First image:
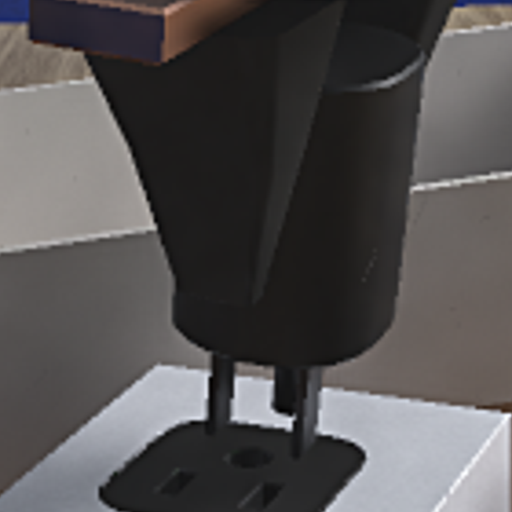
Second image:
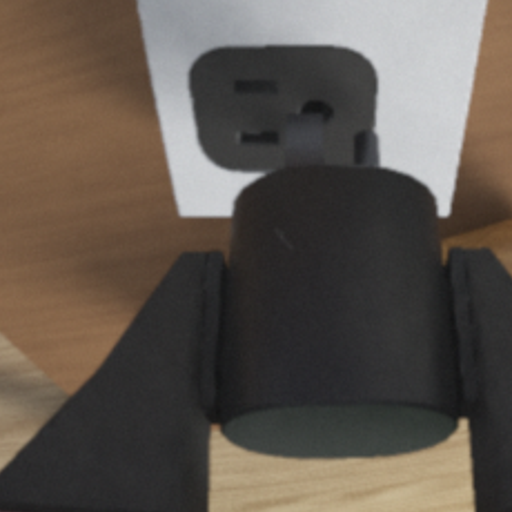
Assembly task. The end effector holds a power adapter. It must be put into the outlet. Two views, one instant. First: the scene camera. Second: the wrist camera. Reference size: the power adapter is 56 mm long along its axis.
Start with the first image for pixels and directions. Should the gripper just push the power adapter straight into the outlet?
Not yet. Tilt the power adapter's back end 6° left and 3° away from the camera, pivoting on its tip. Move the power adapter 5.7 mm left and 7.7 mm towards the camera. Then guide it straight in.
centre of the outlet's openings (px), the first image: [233, 473]
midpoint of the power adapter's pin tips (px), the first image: [272, 425]
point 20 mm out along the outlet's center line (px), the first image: [229, 340]
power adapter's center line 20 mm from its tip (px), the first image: [285, 296]
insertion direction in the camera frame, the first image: [0.07, 0.95, 0.31]
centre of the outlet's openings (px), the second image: [283, 113]
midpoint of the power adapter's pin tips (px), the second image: [334, 137]
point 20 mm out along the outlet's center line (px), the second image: [279, 194]
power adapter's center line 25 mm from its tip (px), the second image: [335, 255]
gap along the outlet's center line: 3.8 mm
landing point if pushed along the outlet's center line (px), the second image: [334, 122]
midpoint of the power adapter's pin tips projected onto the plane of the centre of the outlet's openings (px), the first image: [273, 450]

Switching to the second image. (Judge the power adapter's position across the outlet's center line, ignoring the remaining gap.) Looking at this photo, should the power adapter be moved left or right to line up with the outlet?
It should be moved left.

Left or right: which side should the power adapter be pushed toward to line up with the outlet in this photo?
left
